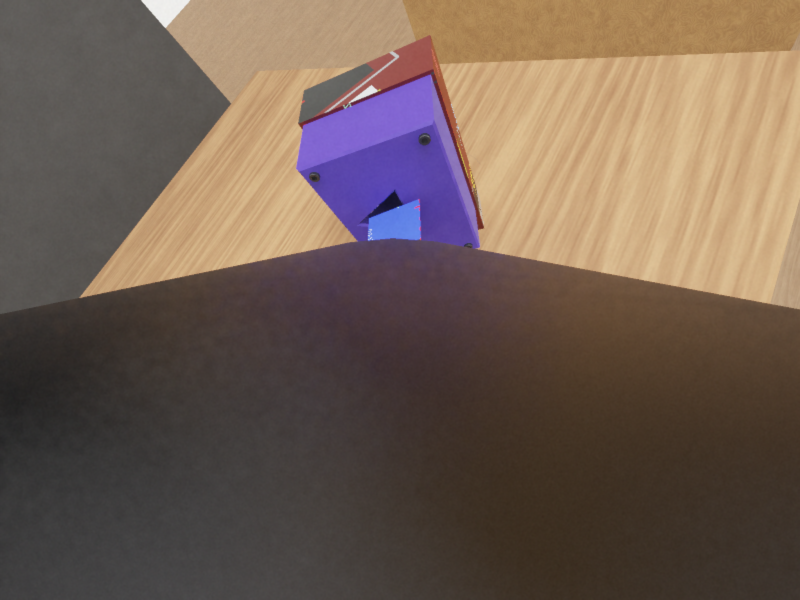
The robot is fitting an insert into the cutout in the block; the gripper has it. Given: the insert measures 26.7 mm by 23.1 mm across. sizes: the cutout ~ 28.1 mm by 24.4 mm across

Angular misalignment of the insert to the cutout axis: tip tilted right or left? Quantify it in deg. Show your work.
Tip at [401, 216]
10 mm back along its center line: [401, 233]
If it were straight, that would be at [401, 233]
The difference has a component of 0.2 px left
At about 2.17 px/mm, that's 0.2 / 2.17 = 0.1 mm
Its rear end leans asin(0.1 / 10) = 1° that way, so its tip points right
=> right, 1°
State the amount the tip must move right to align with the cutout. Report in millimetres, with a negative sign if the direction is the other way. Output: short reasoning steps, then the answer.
Tip at [401, 216], cutout at [390, 216]
Gap along the axis ≈ 1.3 mm
Pushed straight in, it lands at [401, 214]
Its miss has a component of 11.3 px right
Scale that way ≈ 2.09 px/mm
Offset = 11.3 / 2.09 = 5.4 mm
=> -5.4
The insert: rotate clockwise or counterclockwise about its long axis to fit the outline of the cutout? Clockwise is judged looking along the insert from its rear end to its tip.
counterclockwise
